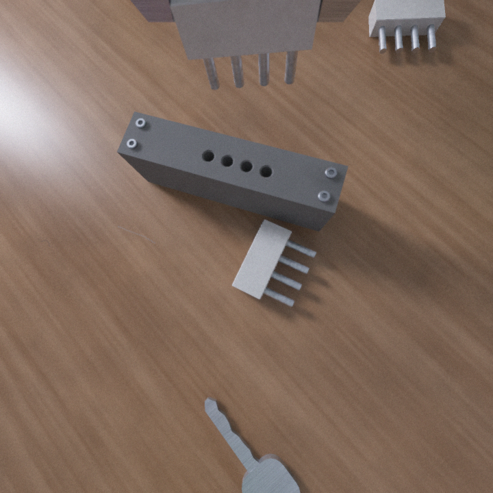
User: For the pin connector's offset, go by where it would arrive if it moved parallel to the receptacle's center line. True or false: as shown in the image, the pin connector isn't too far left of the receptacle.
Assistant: True
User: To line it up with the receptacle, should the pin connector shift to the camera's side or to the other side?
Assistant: the camera's side
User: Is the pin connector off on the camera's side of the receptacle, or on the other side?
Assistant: the other side
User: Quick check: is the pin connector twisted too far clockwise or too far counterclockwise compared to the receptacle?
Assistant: counterclockwise
